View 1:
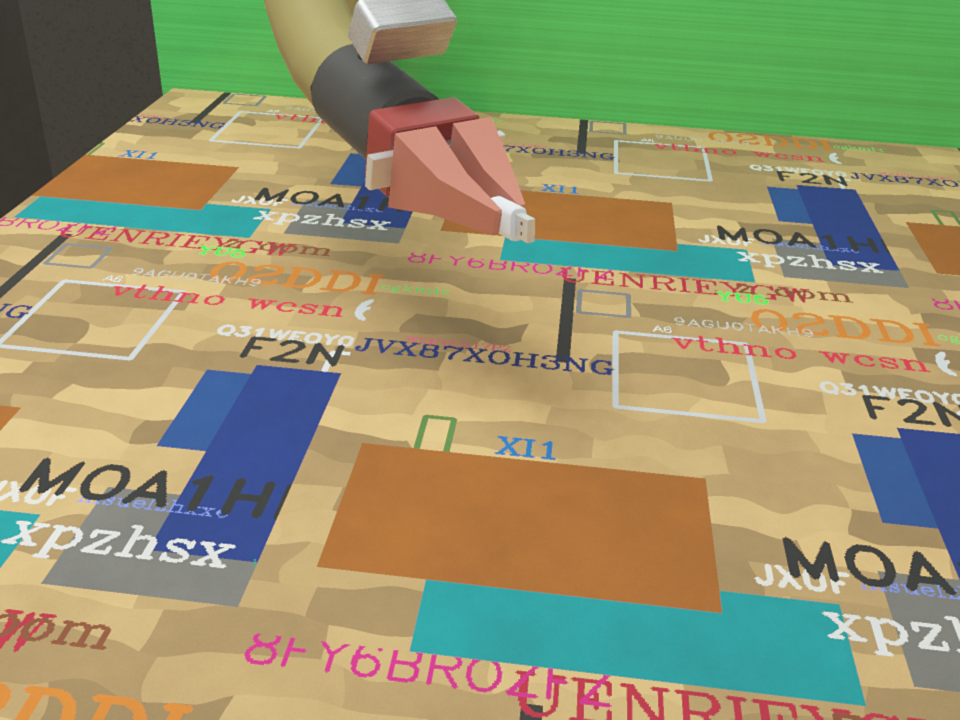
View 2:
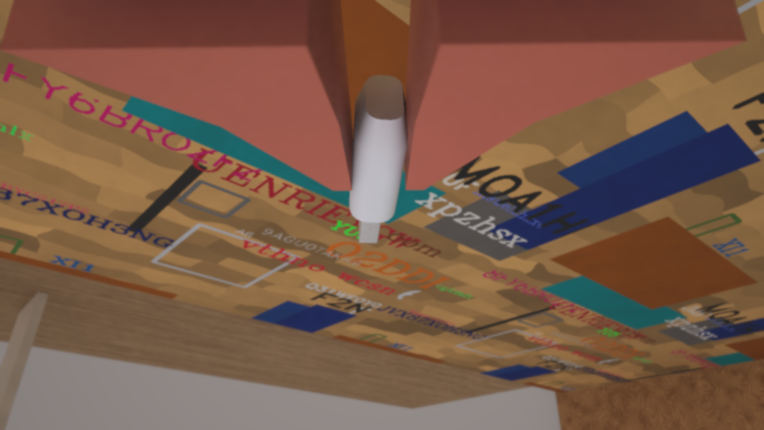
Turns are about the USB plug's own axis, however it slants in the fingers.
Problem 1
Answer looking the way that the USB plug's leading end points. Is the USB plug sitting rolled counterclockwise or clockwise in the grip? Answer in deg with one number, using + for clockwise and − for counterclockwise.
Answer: -1
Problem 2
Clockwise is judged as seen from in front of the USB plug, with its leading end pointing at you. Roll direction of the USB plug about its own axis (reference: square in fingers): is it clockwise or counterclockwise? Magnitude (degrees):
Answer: clockwise, 1°
